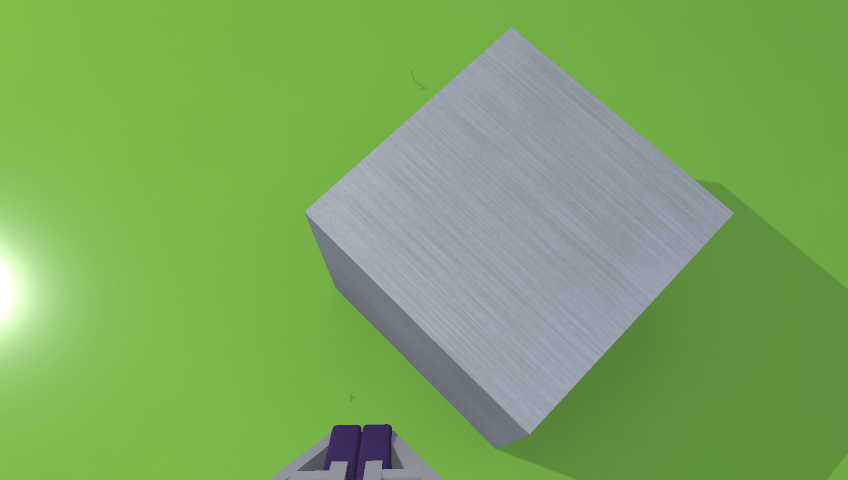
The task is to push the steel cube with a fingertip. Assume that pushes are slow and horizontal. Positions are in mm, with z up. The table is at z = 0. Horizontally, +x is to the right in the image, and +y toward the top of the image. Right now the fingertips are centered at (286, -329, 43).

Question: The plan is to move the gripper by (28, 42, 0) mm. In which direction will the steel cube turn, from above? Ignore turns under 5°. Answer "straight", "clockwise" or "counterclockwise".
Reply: straight
